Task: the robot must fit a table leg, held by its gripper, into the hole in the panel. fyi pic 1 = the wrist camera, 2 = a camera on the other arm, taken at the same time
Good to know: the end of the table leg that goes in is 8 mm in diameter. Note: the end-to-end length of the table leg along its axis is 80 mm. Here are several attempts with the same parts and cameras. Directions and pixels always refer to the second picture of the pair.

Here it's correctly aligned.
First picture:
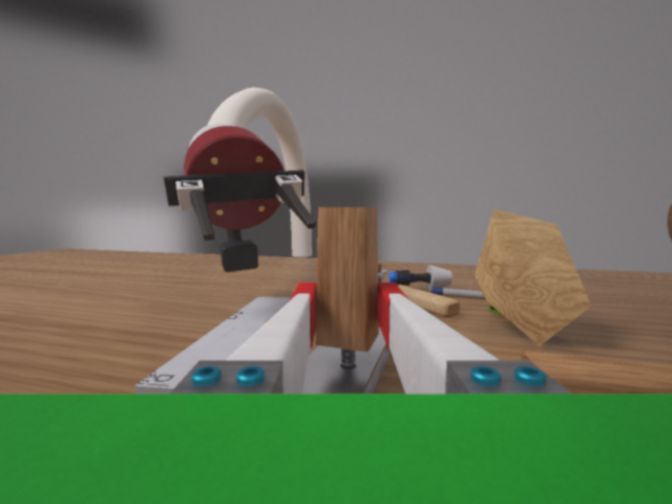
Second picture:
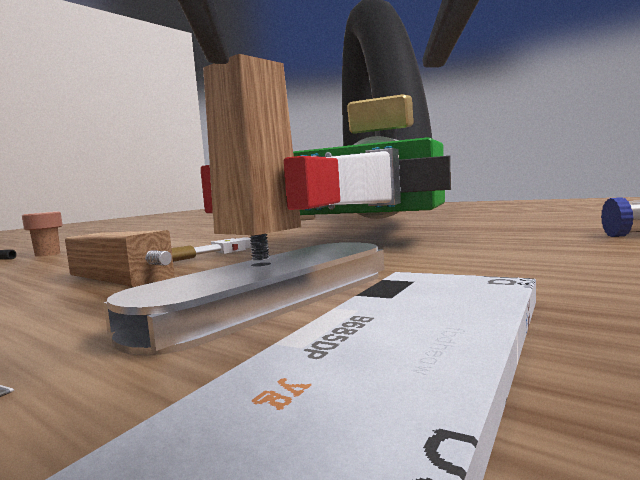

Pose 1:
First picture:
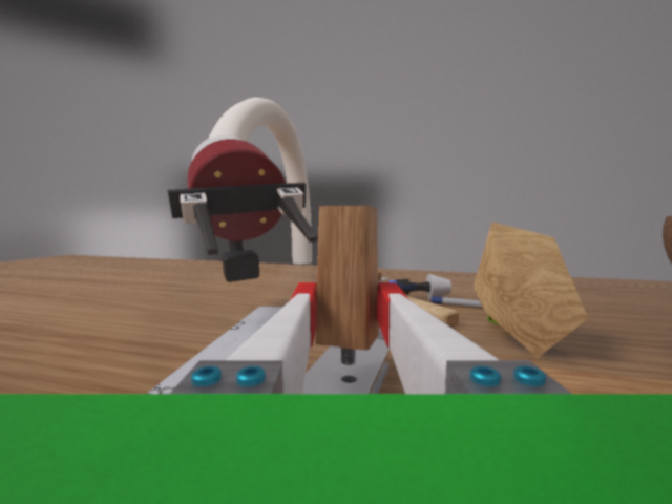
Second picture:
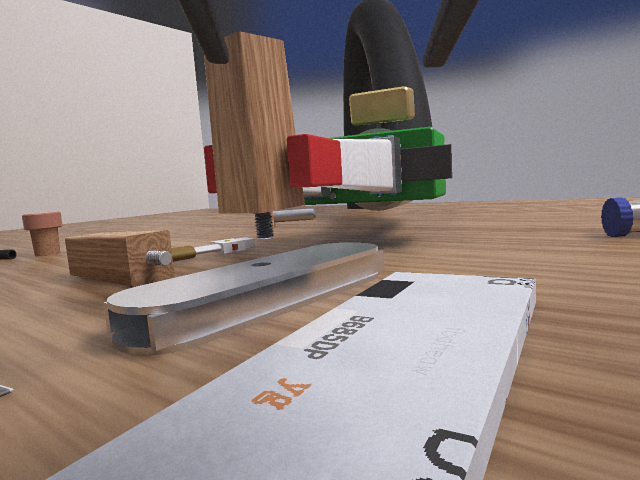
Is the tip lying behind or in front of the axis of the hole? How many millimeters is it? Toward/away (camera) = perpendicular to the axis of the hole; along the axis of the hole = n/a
Behind, 3 mm
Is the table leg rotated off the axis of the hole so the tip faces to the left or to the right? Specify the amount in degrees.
Right, 2 degrees
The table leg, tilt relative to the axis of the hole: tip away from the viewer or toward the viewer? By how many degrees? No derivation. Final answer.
Away, 2 degrees
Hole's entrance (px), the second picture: (261, 264)

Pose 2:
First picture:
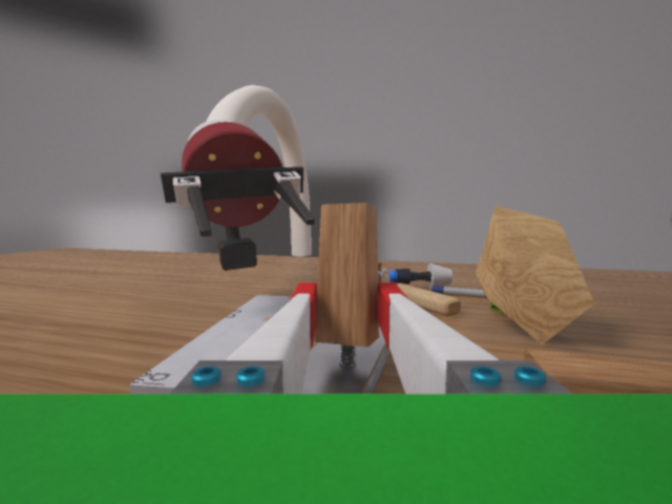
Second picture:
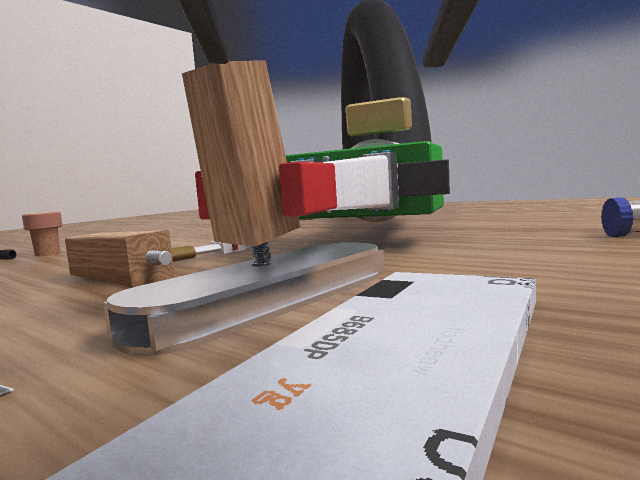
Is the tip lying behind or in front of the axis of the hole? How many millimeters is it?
Behind, 2 mm
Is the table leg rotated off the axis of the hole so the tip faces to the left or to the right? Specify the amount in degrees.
Right, 6 degrees
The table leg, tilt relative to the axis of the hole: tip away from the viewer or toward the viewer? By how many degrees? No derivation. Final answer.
Away, 8 degrees
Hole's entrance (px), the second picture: (261, 264)

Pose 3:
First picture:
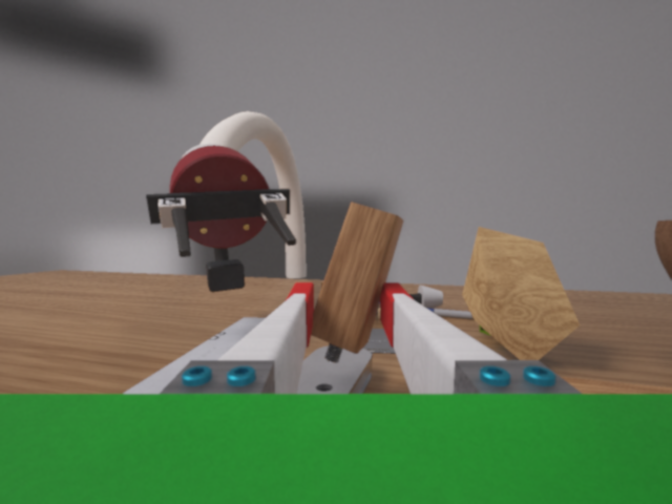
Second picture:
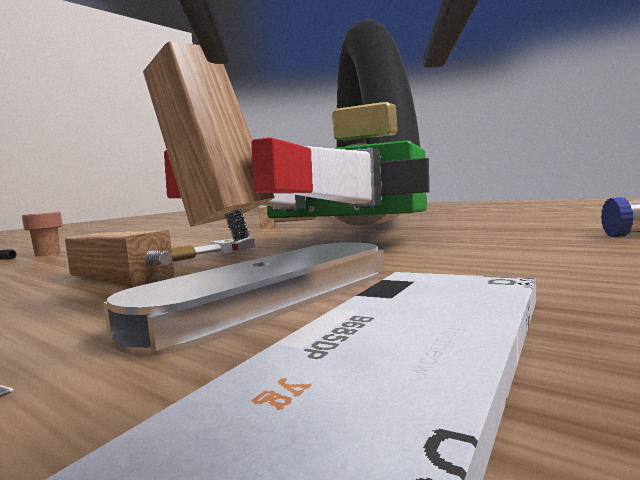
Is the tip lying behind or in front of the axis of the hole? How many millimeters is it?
In front, 4 mm
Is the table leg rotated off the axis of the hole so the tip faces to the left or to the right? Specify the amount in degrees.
Right, 14 degrees
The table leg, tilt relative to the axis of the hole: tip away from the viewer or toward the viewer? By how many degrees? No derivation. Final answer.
Toward, 11 degrees
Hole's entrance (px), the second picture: (261, 264)

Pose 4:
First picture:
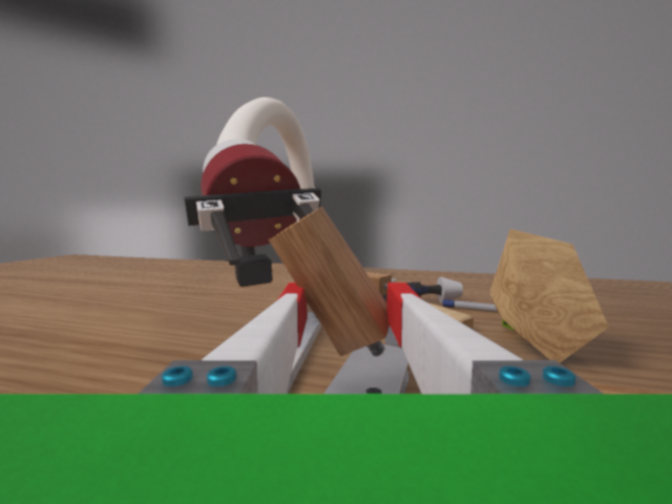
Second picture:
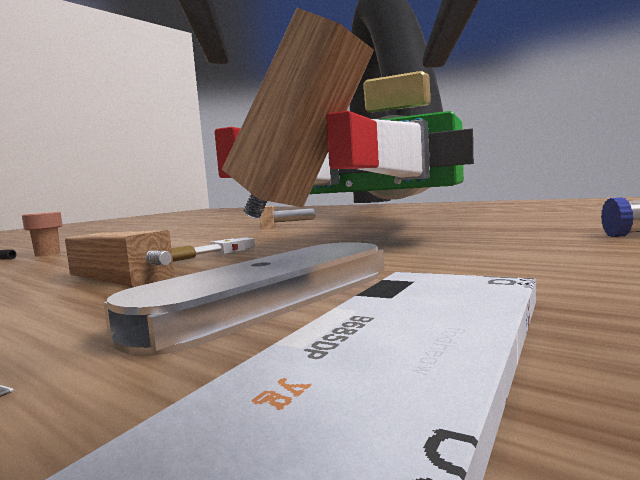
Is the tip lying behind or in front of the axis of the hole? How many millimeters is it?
Behind, 1 mm
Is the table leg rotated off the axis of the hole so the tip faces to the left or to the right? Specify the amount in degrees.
Left, 28 degrees
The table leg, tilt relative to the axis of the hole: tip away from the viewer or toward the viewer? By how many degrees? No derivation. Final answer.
Away, 16 degrees
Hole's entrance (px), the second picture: (261, 264)
